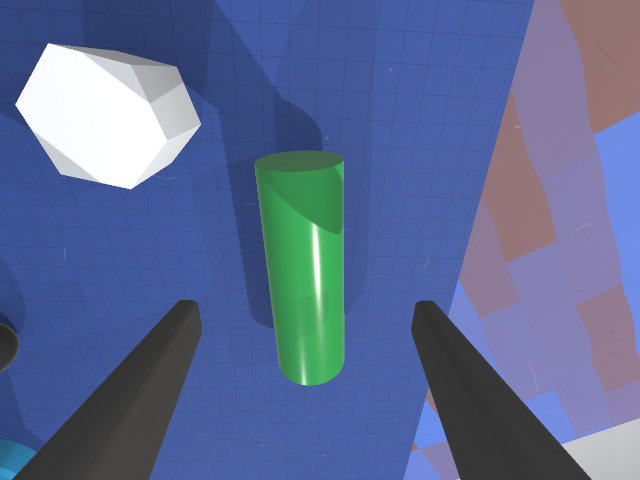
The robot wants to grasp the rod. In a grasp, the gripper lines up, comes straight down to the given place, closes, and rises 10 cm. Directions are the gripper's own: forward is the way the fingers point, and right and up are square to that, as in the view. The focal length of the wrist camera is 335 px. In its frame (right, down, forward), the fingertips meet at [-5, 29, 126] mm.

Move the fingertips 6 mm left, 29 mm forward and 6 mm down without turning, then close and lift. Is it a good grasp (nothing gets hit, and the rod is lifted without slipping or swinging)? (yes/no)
no

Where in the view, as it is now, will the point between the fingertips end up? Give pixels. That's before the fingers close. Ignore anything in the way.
[295, 285]

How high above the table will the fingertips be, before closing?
37 mm
